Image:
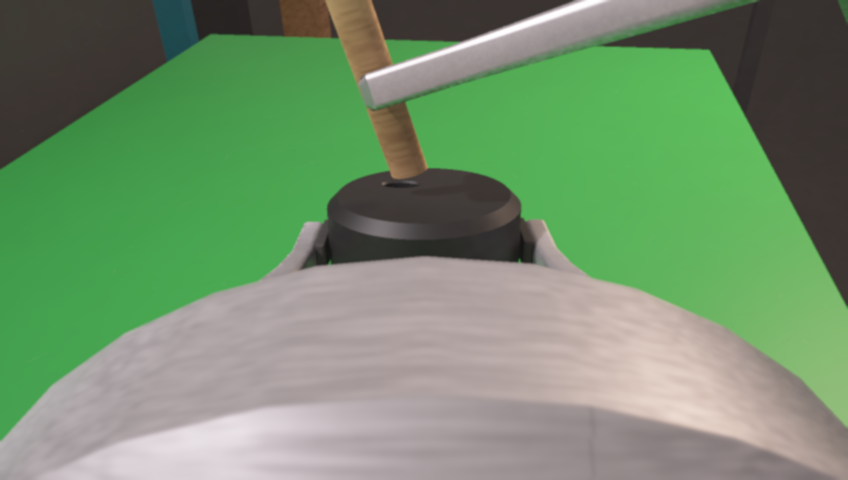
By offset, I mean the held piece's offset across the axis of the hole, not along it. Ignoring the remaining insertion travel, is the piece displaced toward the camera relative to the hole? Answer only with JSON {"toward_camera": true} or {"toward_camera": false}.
{"toward_camera": true}
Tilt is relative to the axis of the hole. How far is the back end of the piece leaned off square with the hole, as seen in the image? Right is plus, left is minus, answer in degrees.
-16.4°
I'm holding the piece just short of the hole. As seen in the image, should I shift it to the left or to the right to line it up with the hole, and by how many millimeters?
To the left, 2.0 mm
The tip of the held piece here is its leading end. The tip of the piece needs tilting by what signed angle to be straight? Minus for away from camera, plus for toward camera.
+13.6°
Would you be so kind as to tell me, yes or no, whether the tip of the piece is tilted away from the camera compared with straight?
Yes
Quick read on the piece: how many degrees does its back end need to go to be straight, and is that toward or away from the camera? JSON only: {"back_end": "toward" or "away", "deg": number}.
{"back_end": "away", "deg": 13.6}
